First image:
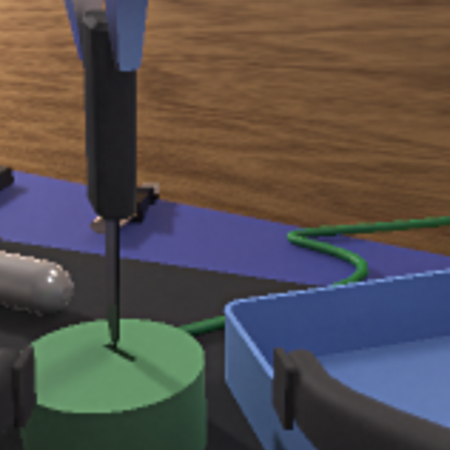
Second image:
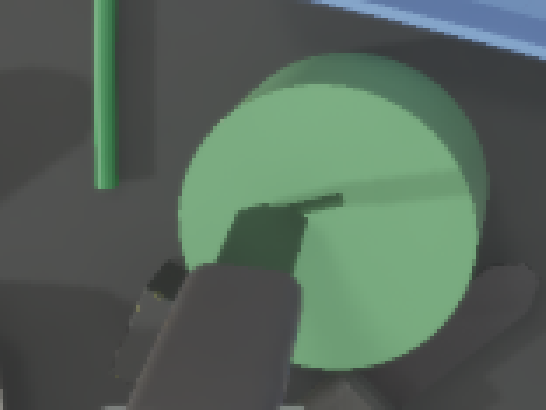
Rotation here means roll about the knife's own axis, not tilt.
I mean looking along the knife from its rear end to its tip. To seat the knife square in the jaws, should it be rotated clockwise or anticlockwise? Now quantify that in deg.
anticlockwise, 11°
